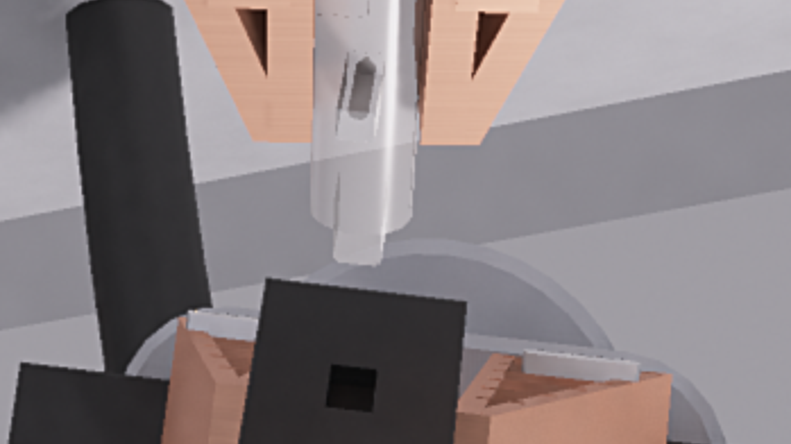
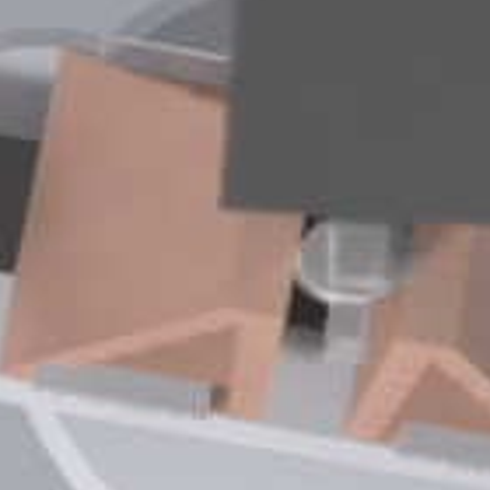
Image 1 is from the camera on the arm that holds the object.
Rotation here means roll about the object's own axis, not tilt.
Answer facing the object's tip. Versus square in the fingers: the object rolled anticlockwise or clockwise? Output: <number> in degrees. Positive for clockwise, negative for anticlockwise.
-7

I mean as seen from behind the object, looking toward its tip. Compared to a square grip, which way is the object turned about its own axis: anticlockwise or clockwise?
Clockwise

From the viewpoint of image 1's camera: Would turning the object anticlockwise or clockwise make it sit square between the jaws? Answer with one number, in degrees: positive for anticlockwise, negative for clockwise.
7

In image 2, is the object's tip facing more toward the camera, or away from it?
Toward
